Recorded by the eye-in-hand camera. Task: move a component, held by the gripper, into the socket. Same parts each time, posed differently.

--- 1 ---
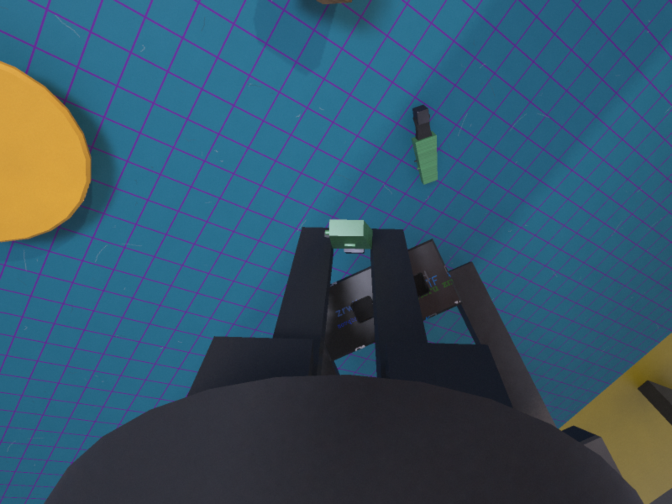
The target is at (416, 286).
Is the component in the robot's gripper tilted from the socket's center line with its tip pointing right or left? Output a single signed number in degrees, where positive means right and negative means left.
2
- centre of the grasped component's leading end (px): (355, 244)
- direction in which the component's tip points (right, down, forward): [0.09, 0.07, 0.99]

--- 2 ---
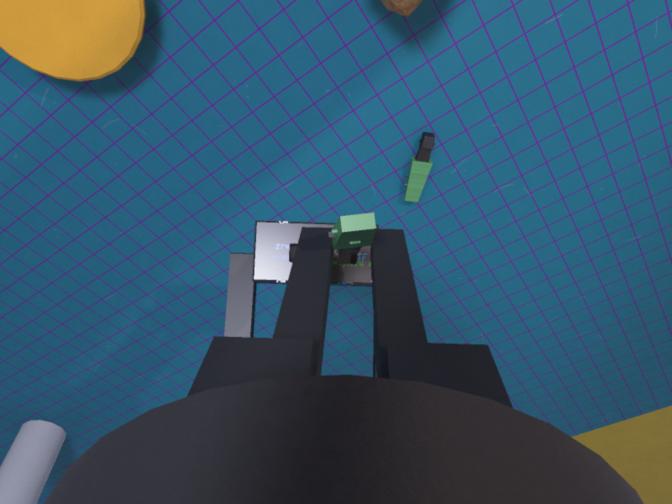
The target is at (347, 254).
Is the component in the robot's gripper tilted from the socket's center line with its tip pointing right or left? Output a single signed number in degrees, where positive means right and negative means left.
0
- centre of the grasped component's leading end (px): (348, 245)
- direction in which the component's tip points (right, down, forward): [-0.03, 0.11, 0.99]

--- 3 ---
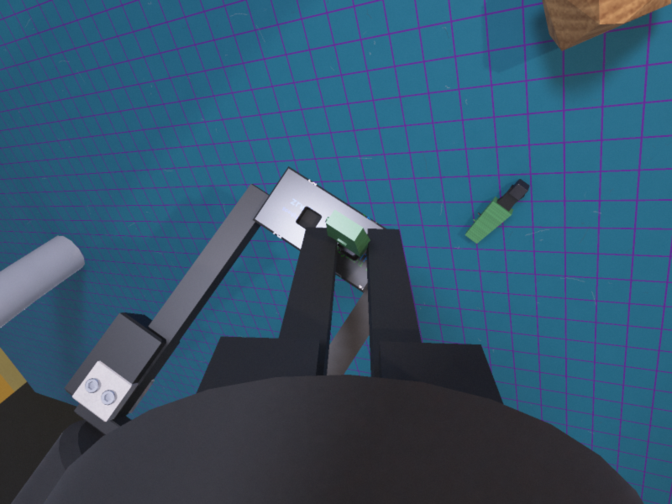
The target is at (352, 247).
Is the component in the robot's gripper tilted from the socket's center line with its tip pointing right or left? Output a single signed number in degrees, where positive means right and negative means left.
0
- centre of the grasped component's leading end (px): (351, 244)
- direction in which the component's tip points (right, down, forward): [0.07, 0.09, 0.99]

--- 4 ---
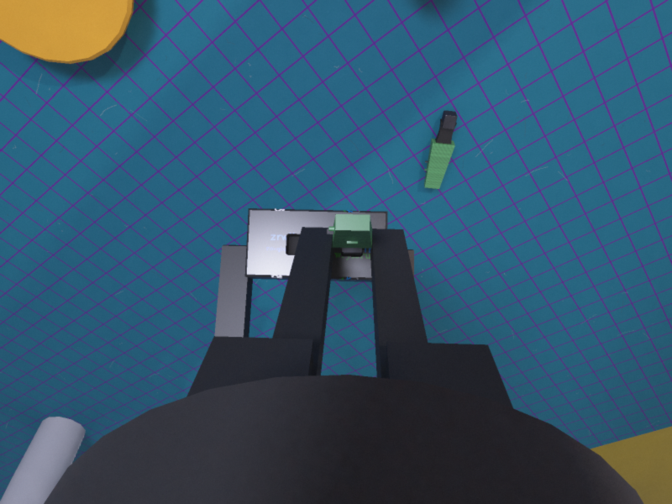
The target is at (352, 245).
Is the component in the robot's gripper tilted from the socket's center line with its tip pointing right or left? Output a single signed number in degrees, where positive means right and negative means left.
0
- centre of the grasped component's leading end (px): (352, 245)
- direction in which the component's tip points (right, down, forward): [0.03, 0.11, 0.99]

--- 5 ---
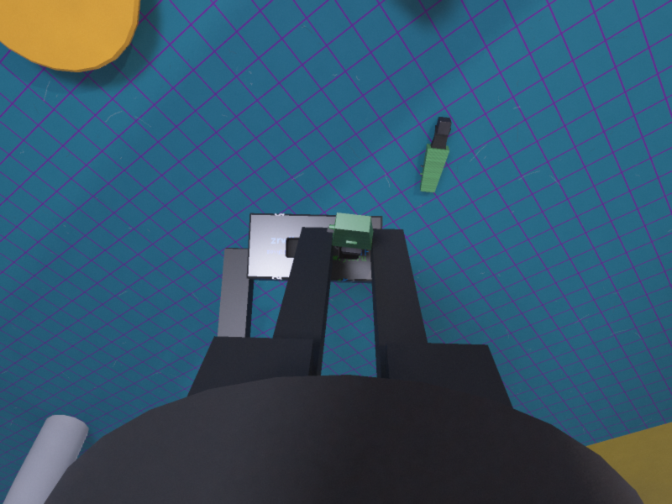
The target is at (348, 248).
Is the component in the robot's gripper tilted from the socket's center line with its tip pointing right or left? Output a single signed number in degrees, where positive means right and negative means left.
0
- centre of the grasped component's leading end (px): (352, 245)
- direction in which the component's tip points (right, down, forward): [0.03, 0.11, 0.99]

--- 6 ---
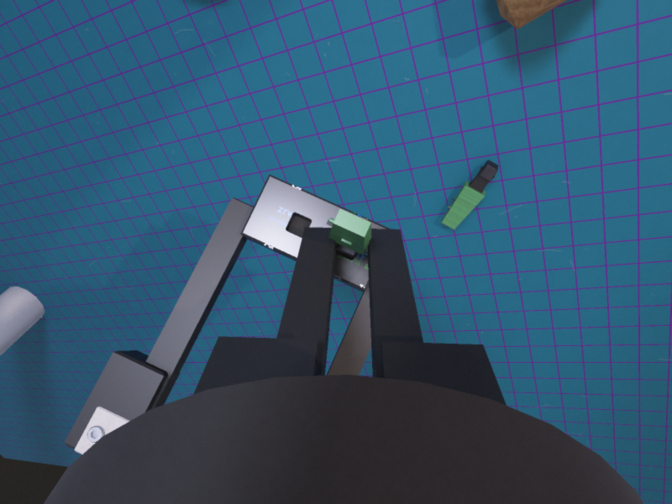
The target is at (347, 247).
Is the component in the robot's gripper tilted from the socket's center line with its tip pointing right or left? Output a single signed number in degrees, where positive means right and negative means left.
0
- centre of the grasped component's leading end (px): (348, 245)
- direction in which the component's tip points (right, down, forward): [0.00, 0.11, 0.99]

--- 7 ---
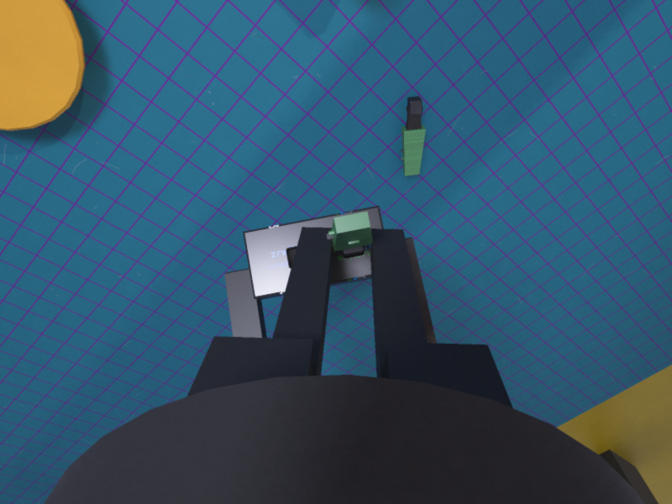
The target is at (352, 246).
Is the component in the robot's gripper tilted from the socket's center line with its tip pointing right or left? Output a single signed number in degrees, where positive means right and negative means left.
0
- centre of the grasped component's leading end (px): (351, 245)
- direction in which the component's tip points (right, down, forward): [0.03, 0.11, 0.99]
